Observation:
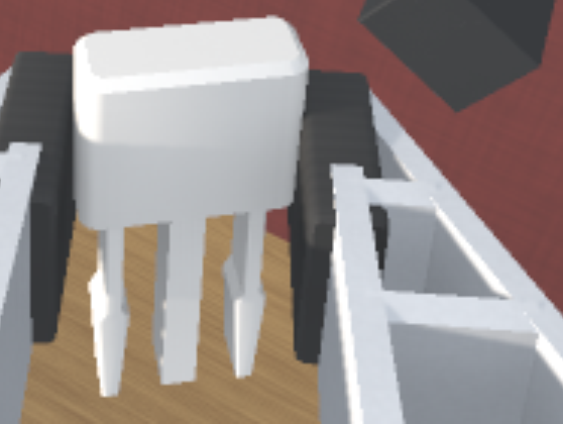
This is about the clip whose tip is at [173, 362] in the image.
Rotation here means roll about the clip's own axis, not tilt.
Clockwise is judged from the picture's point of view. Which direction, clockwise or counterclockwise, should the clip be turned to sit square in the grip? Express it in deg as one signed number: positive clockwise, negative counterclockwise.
+14
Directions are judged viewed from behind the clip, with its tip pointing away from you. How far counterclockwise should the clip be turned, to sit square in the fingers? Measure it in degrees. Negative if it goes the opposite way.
-14
